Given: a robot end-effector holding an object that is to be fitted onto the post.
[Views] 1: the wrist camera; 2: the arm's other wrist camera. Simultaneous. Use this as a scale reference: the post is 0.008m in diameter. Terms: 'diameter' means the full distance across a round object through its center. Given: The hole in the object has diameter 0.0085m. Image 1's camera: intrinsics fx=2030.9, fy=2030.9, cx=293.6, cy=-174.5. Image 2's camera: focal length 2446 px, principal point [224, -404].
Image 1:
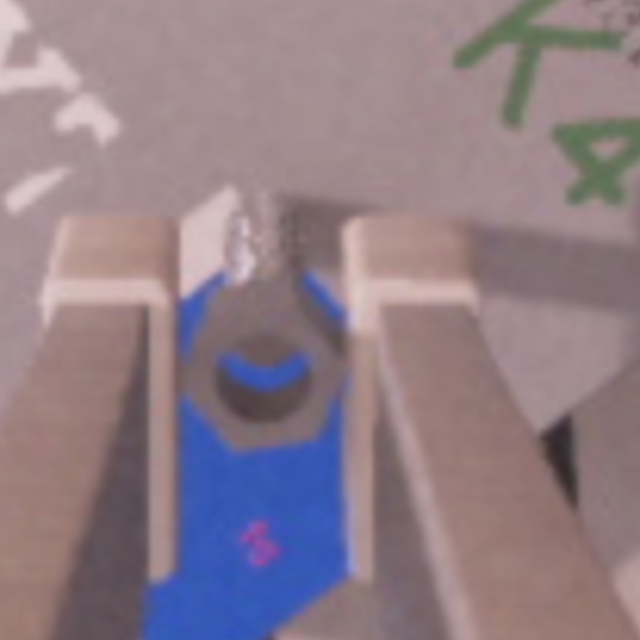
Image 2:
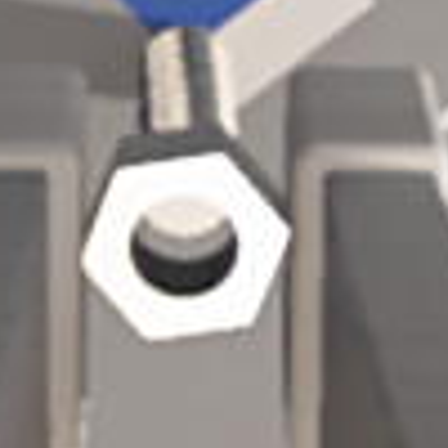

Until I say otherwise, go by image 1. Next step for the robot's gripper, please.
It's lined up and straight, so push it straight on.
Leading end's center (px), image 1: [263, 344]
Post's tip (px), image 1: [263, 330]
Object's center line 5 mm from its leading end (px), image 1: [263, 369]
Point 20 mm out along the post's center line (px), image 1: [263, 437]
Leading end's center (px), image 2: [184, 206]
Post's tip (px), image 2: [184, 189]
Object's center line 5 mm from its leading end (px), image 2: [184, 236]
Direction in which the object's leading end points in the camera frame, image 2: [-0.01, -0.19, 0.98]
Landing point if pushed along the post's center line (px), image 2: [184, 189]
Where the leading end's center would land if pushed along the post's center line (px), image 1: [263, 330]
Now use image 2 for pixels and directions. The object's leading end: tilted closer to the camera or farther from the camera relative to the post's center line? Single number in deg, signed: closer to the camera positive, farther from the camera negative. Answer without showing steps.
0
